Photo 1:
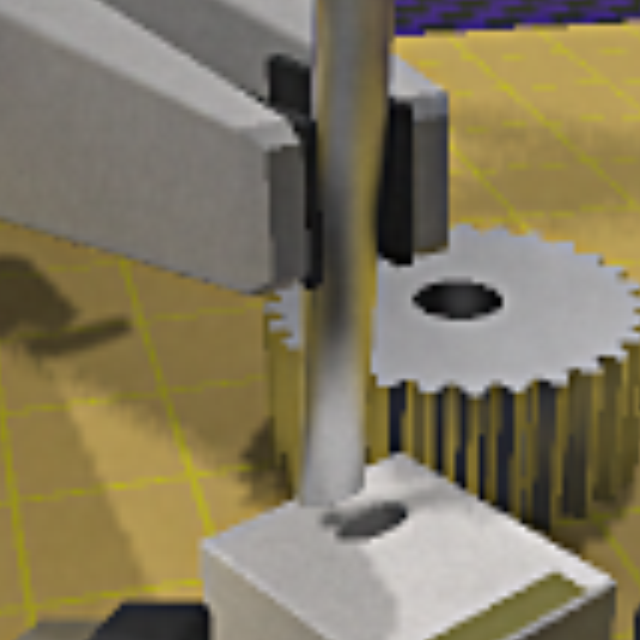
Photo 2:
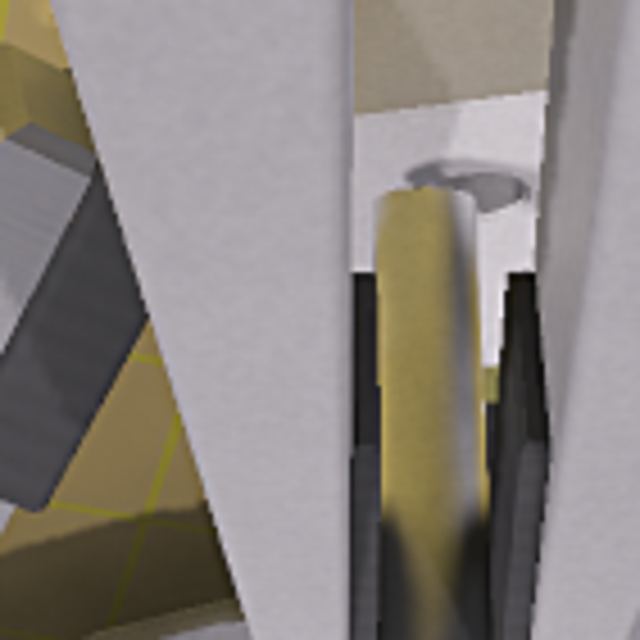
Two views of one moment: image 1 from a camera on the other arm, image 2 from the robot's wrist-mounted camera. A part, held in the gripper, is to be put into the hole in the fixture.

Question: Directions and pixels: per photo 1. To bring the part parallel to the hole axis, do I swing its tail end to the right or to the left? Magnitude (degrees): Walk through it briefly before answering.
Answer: Tip at x=329, y=496
30 mm back along its center line: x=344, y=202
If it were straight, that would be at x=324, y=188
The difference has a component of 20.2 px to the right
At about 12.12 px/mm, that's 20.2 / 12.12 = 1.7 mm
Its tail end leans asin(1.7 / 30) = 3° that way, so its tip points to the left
So: left, 3°
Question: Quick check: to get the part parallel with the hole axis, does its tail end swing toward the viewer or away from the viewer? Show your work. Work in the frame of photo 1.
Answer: Tip at x=329, y=496
30 mm back along its center line: x=344, y=202
If it were straight, that would be at x=324, y=188
The difference has a component of 12.3 px toward the viewer
At about 4.5 px/mm, that's 12.3 / 4.5 = 2.7 mm
Its tail end leans asin(2.7 / 30) = 5° that way, so its tip points away from the viewer
So: away
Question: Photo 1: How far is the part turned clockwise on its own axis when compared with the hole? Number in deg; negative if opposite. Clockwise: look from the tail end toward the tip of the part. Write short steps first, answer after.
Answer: Across its tip, its midline runs from x=297, y=506 to x=361, y=485
Matched to the hole, that would run from x=300, y=509 to x=358, y=482
So it's rolled about 9° clockwise
So: 9
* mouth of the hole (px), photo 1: x=372, y=521
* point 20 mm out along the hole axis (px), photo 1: x=372, y=325
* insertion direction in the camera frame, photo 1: [-0.01, 0.86, 0.52]
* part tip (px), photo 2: x=424, y=200
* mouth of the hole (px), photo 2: x=469, y=199
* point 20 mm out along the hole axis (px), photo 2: x=478, y=422
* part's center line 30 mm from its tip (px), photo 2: x=432, y=587
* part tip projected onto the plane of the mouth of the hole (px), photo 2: x=423, y=173
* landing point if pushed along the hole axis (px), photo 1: x=330, y=519
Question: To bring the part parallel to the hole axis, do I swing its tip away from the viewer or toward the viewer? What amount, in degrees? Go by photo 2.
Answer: away, 6°
